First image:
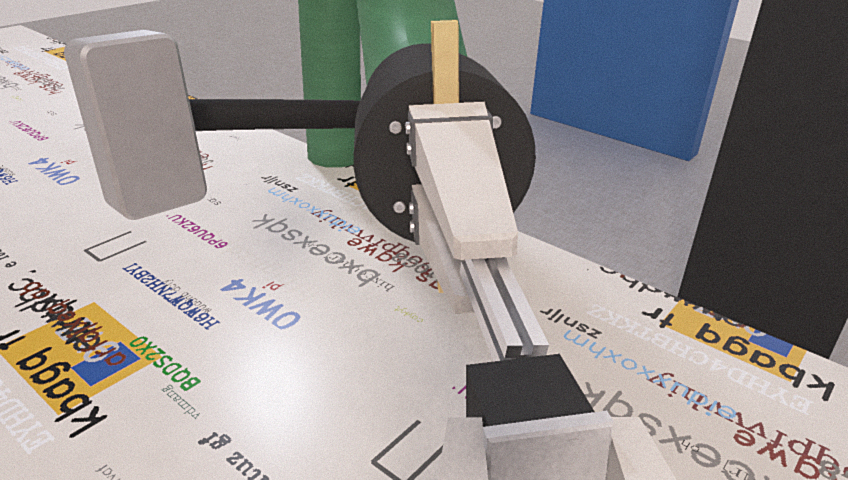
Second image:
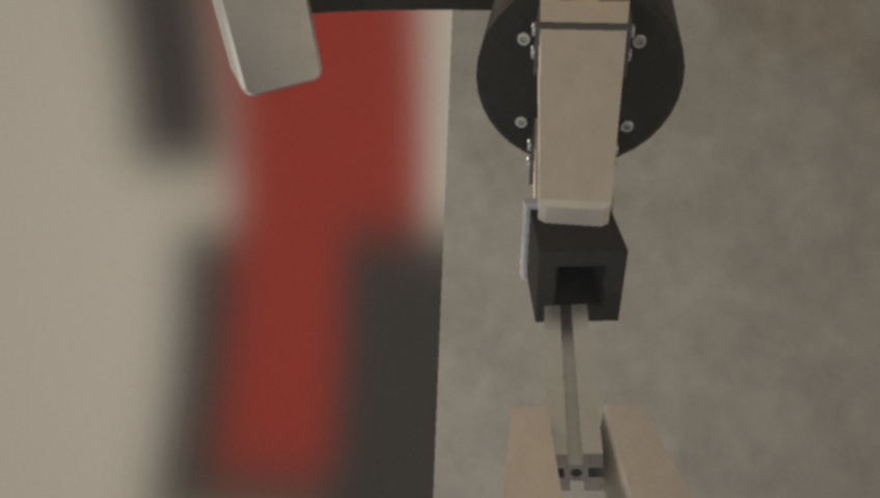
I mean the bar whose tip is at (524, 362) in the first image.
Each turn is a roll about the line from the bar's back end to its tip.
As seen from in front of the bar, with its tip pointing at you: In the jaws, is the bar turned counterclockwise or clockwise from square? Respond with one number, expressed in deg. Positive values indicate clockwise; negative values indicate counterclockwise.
+7
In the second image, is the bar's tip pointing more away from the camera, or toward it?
away
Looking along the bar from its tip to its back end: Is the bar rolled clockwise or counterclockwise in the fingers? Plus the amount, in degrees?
7 degrees clockwise
